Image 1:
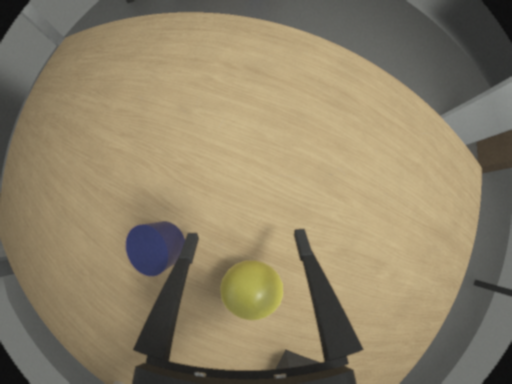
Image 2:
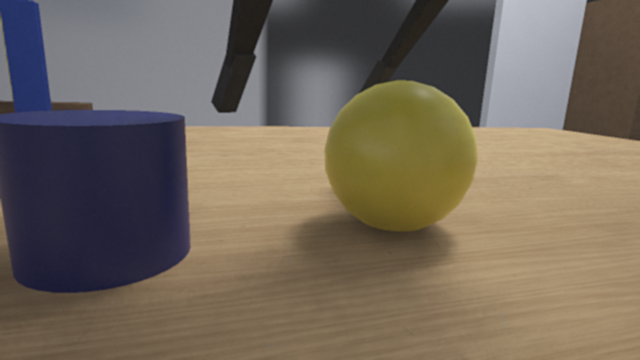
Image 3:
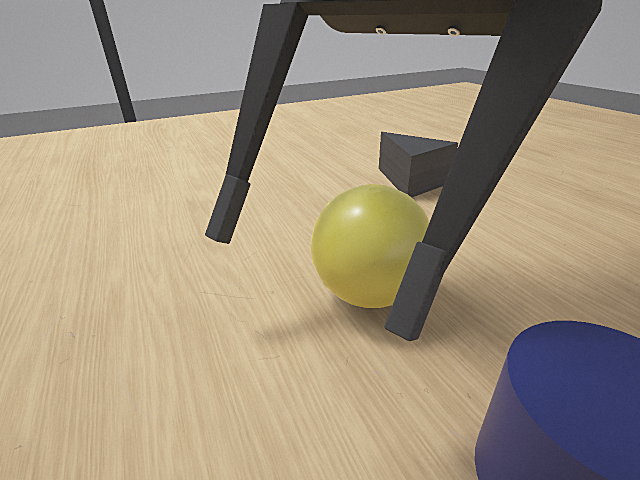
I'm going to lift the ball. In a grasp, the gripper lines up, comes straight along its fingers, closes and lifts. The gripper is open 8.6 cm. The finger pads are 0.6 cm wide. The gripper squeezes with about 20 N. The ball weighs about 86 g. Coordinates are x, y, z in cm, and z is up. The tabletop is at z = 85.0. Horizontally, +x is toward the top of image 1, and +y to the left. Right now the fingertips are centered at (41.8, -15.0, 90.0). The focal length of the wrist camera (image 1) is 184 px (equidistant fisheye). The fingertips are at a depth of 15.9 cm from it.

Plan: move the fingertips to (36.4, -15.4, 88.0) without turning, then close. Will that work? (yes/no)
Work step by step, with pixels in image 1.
Open fingertips: (209, 281) and (291, 279)
Their height above the table: 3.0 cm
Way in: clear.
The fingers overlap it by 3.9 cm from their tips.
Width at the pads: 6.4 cm
Once gripped, the pads press on it head-on.
Weight: about 86 g
Center of mass: (251, 290)
The pads can hold that.
Answer: yes
